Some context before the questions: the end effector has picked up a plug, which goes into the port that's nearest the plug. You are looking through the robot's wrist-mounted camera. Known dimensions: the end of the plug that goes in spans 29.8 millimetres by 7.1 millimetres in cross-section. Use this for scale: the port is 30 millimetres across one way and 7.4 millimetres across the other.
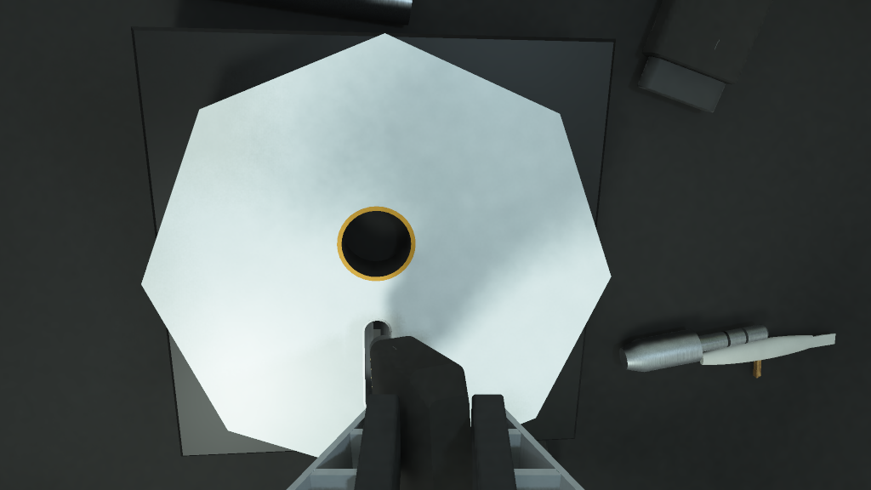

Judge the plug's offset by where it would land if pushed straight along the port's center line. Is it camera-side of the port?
Yes.
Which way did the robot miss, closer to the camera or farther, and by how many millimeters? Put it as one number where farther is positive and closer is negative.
-1.6 mm
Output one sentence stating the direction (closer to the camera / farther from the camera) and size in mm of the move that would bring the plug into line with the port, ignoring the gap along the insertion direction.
Move it 1.6 mm farther from the camera.
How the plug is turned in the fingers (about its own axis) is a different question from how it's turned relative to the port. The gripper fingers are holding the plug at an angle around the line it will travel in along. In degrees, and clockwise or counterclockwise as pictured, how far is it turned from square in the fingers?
3 degrees, counterclockwise
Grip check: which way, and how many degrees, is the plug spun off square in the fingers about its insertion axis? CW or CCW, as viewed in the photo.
CCW 3°
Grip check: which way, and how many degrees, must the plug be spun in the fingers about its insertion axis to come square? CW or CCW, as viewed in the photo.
CW 3°
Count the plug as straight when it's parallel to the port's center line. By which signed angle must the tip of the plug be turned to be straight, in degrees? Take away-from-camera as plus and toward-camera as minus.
-12°
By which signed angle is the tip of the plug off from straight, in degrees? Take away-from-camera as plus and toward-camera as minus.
+12°
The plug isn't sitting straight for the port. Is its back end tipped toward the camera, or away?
Toward
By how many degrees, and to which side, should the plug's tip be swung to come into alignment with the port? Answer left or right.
17 degrees, right
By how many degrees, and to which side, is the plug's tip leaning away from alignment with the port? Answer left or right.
17 degrees, left
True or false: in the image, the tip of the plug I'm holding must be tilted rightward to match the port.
True
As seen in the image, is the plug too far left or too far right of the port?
Too far right
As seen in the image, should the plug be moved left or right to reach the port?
Left
